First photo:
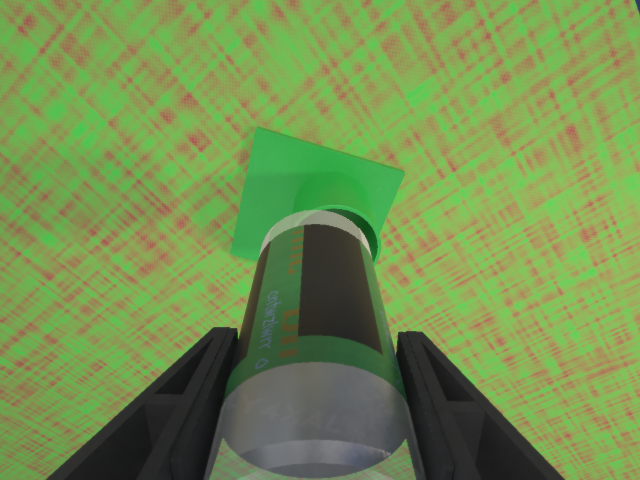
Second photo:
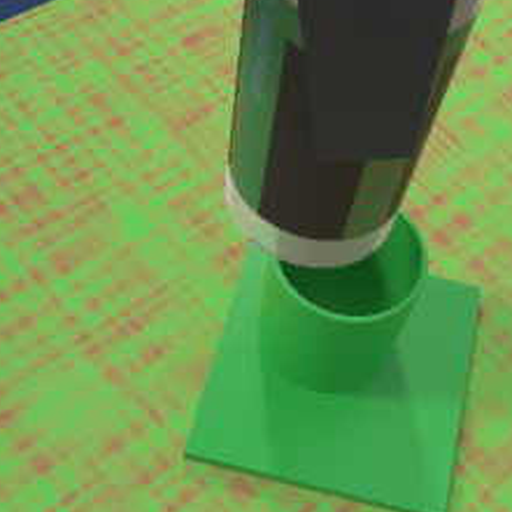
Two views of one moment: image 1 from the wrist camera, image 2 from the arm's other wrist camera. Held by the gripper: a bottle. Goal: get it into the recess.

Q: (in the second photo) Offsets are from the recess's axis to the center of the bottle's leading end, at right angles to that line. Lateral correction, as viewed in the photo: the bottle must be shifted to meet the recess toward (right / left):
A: Right

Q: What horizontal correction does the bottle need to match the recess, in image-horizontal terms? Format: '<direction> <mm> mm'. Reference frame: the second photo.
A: right 12.0 mm

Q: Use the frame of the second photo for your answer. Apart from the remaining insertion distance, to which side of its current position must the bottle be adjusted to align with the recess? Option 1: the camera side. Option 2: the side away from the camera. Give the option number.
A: 2
